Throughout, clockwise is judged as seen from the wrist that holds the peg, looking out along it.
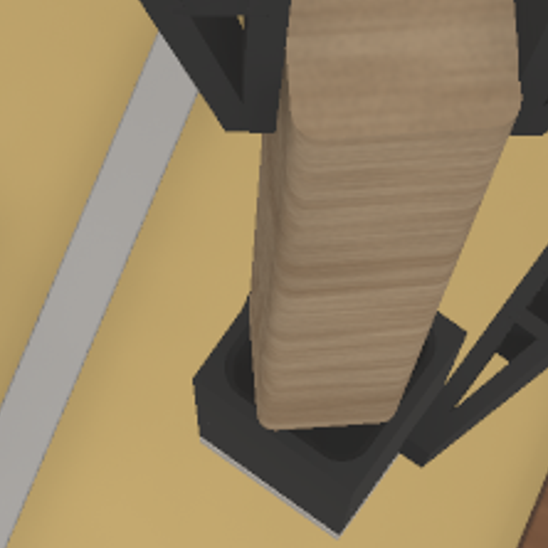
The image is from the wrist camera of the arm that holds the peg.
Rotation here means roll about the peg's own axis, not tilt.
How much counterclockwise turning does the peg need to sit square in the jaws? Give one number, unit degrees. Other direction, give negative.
-5
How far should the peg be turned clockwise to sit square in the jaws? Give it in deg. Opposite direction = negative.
+5
